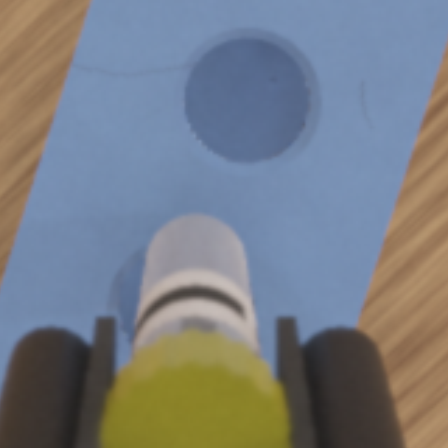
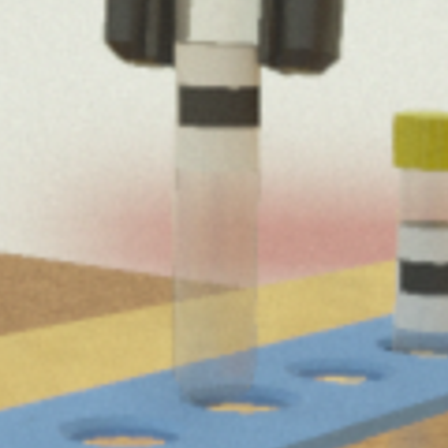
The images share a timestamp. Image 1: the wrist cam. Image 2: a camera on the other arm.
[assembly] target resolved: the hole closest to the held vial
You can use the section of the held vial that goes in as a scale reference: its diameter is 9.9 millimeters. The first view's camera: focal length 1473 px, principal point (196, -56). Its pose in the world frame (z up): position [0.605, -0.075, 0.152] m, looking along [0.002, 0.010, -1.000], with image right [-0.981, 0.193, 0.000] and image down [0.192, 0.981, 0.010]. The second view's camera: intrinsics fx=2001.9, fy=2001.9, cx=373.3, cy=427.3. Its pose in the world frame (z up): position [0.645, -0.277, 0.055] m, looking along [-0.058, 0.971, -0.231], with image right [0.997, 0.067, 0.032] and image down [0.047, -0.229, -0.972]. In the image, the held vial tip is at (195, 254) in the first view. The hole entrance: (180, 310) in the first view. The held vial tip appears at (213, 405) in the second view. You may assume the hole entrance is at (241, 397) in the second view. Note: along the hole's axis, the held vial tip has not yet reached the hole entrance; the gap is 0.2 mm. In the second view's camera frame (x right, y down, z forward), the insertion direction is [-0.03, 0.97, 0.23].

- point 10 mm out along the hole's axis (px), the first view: (179, 337)
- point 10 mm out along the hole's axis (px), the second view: (242, 317)
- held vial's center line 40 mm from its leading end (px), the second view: (218, 69)
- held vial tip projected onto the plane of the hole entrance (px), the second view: (213, 406)
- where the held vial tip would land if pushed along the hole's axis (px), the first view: (195, 253)
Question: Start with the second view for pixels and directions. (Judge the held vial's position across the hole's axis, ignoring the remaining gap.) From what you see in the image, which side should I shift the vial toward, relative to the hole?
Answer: The right
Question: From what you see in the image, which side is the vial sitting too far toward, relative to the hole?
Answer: The left
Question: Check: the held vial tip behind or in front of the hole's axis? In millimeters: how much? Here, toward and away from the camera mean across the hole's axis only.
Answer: in front, 5 mm
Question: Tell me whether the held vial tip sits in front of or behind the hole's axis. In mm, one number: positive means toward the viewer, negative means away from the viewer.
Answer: 5
